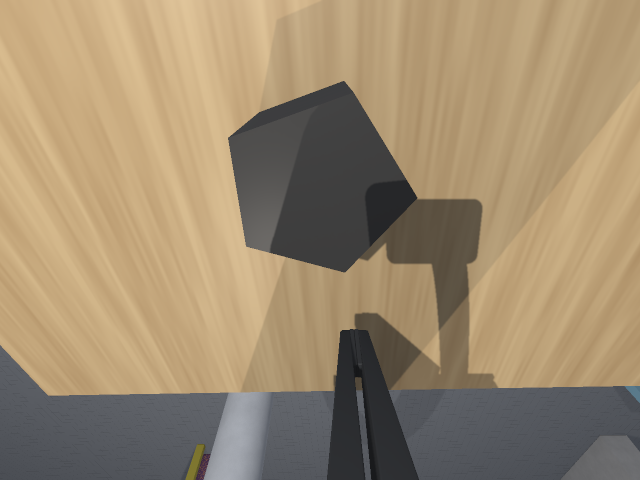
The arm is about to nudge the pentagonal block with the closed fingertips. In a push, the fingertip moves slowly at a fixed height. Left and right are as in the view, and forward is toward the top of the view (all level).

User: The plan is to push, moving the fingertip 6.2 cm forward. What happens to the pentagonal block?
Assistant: It slides, and turns counterclockwise by about 15° (seen from above).

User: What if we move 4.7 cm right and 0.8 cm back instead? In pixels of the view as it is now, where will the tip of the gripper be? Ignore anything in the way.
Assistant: (453, 347)

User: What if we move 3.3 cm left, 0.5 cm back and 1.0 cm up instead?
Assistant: (279, 360)

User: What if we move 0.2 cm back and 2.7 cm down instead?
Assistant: (349, 298)
